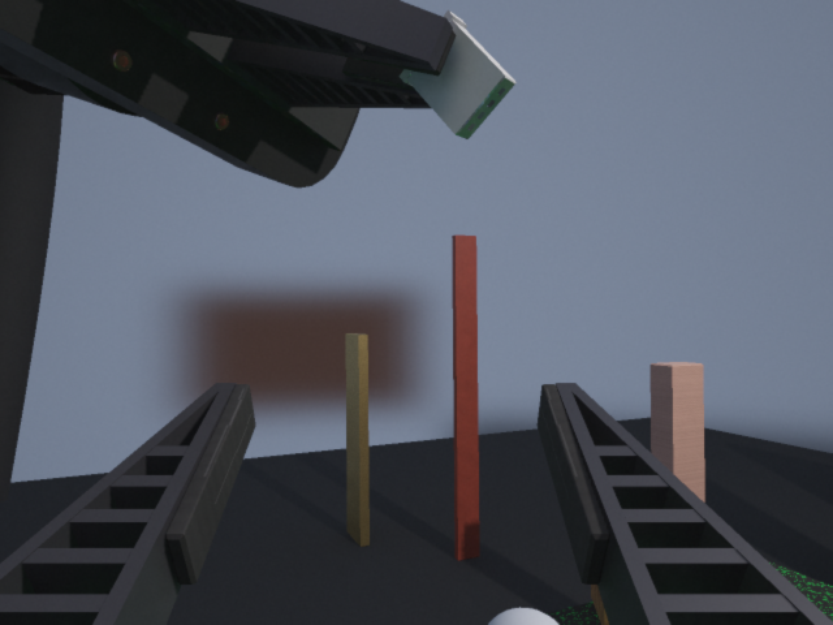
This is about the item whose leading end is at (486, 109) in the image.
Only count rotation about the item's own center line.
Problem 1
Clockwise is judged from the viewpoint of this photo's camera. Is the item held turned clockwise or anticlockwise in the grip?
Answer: Anticlockwise
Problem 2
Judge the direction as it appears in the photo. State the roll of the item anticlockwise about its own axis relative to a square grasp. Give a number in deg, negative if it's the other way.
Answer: 14
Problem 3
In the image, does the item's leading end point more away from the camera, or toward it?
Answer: Toward
